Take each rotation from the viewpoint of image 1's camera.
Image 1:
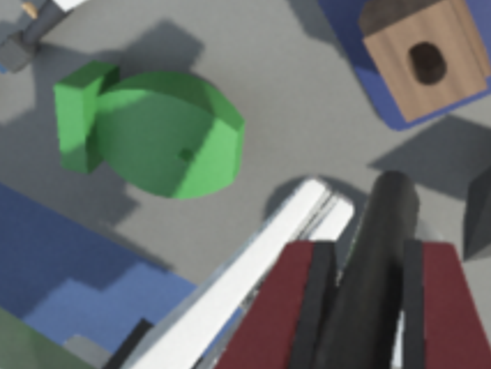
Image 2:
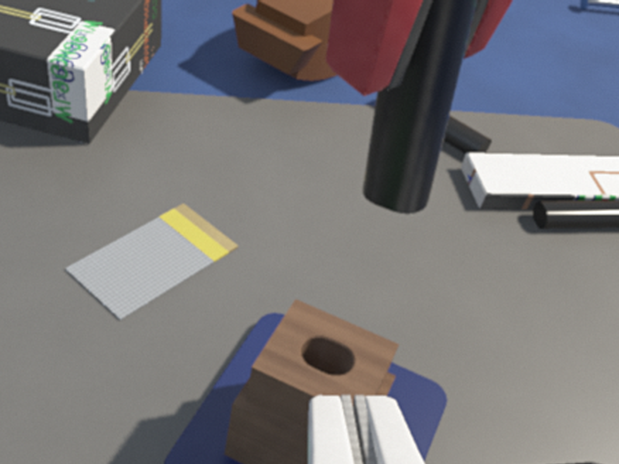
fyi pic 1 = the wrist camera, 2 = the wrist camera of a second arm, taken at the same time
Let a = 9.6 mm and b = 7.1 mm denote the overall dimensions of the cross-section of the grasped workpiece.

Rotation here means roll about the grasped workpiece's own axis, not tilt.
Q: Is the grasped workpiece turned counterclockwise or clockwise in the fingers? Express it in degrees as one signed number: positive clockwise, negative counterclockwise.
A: -19
